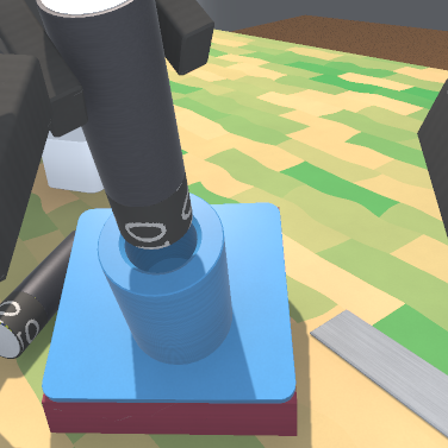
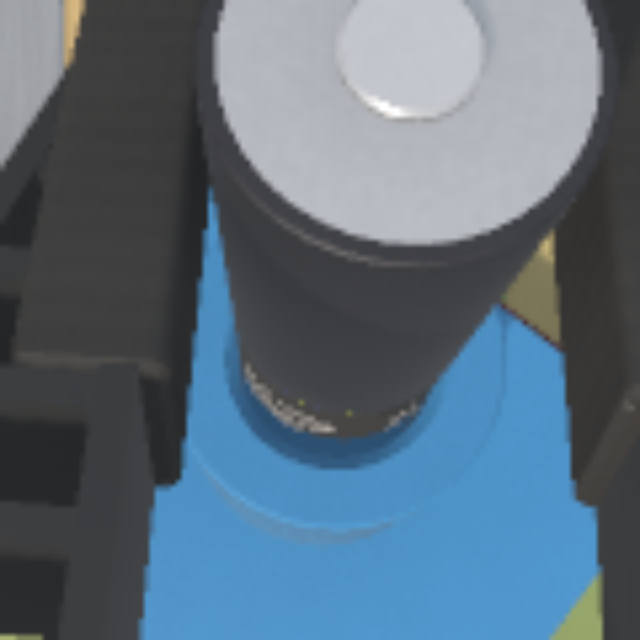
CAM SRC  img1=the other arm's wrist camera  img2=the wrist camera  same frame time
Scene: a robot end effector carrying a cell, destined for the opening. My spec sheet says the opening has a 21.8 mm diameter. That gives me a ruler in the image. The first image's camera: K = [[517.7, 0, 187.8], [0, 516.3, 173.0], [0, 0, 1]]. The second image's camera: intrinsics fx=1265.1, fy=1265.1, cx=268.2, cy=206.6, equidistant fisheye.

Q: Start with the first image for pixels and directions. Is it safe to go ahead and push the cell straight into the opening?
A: Yes. It's lined up and straight, so slide it straight in.
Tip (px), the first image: [155, 218]
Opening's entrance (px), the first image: [160, 237]
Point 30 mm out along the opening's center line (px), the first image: [141, 170]
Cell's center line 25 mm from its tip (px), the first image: [138, 157]
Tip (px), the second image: [341, 336]
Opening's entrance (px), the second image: [337, 357]
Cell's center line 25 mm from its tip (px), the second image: [356, 277]
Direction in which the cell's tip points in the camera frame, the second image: [0.01, 0.29, 0.96]
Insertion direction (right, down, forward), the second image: [0.00, 0.30, 0.95]
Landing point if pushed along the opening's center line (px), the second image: [337, 354]
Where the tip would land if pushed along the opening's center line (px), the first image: [160, 238]
